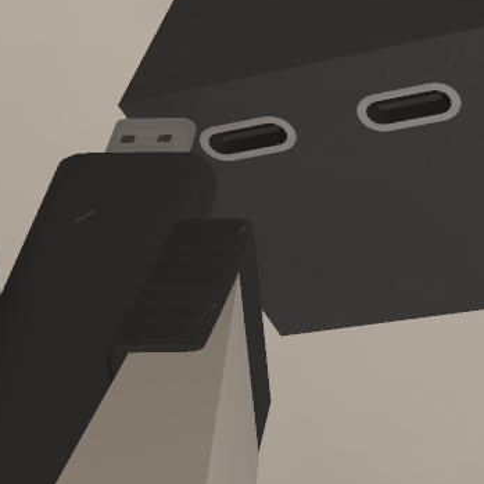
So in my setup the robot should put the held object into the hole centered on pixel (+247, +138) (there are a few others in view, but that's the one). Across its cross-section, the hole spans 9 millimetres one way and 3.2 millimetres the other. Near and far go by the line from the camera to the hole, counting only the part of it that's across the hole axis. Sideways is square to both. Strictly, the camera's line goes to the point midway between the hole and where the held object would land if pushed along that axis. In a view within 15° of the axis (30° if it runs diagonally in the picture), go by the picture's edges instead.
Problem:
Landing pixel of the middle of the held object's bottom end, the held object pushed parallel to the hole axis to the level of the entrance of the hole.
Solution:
[161, 115]
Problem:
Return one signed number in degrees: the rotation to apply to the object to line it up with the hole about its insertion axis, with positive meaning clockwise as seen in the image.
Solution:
-17
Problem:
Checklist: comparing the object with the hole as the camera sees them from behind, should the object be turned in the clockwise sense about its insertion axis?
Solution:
No
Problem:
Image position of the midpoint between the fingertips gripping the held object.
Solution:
[97, 317]
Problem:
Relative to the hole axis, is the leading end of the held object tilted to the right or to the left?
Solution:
left
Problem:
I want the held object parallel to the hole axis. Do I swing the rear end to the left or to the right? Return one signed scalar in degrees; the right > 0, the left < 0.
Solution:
-4
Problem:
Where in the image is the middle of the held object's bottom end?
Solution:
[156, 125]
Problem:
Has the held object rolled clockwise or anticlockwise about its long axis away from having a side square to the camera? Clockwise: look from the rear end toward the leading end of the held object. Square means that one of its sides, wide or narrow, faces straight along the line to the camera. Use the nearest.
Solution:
anticlockwise
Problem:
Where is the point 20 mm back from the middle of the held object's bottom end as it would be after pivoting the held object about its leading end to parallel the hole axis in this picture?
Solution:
[84, 281]
